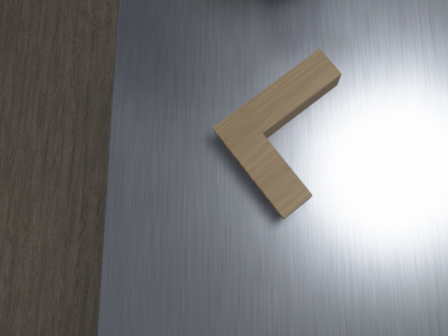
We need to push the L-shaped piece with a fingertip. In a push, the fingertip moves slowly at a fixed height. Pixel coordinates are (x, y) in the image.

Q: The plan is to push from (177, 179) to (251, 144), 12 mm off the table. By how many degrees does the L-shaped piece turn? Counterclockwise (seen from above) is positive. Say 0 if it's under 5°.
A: 0
